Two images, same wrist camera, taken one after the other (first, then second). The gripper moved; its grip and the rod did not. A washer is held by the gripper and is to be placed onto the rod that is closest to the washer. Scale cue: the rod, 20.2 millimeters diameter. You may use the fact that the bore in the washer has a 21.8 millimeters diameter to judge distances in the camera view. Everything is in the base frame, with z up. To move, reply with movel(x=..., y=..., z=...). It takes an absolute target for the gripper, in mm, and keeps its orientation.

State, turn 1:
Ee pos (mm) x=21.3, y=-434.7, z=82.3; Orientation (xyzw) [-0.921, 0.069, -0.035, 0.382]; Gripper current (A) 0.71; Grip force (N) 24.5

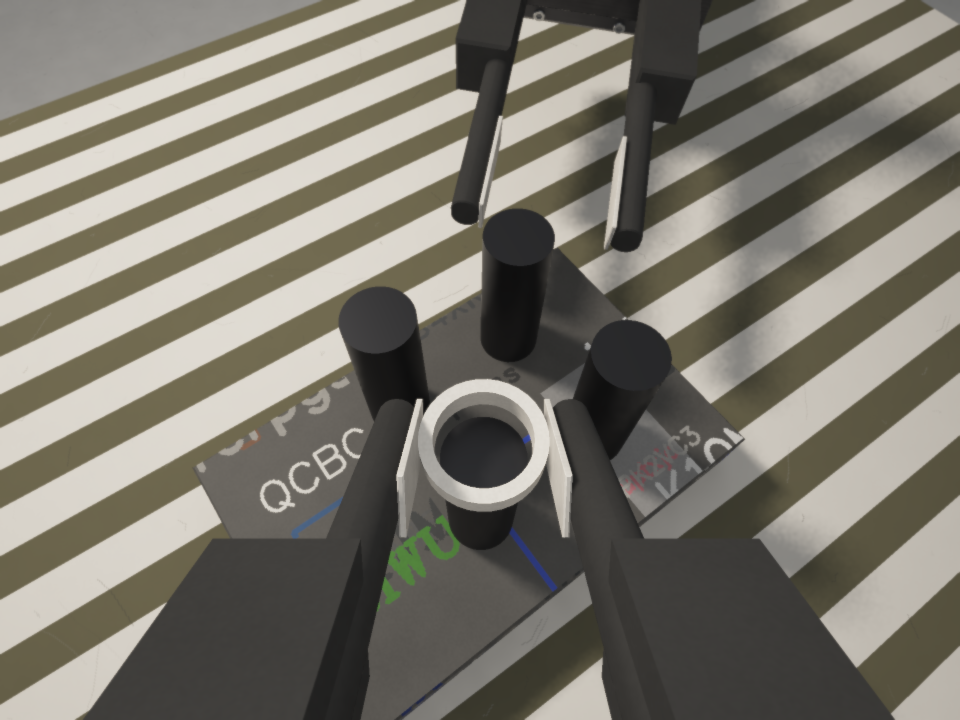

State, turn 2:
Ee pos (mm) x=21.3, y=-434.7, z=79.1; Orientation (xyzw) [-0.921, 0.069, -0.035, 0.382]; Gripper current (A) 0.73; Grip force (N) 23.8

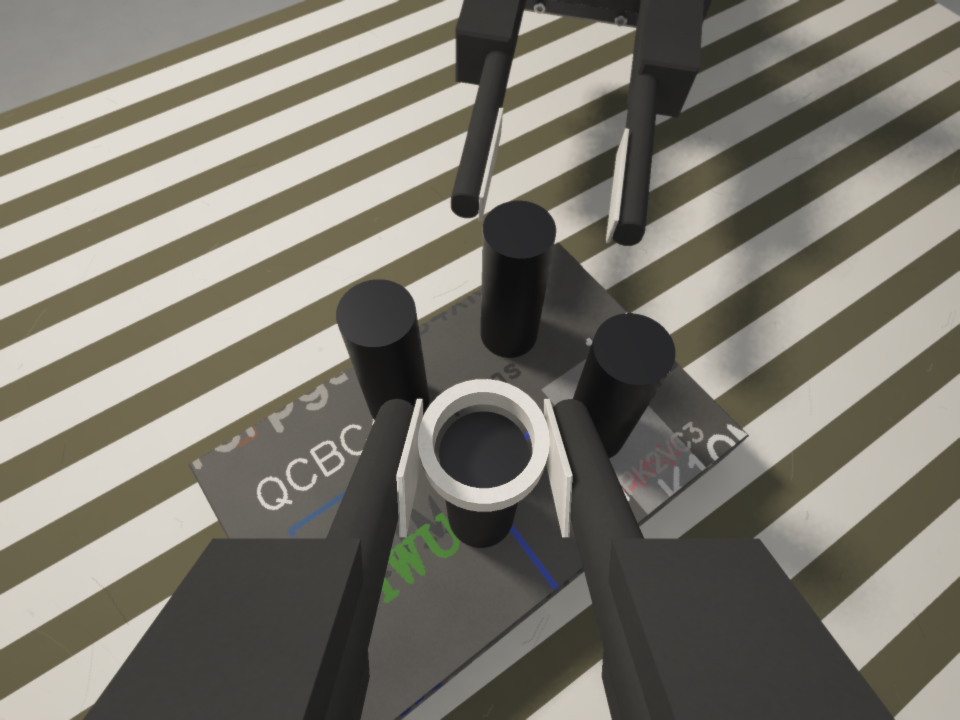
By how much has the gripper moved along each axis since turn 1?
x=0.0, y=0.0, z=-3.2
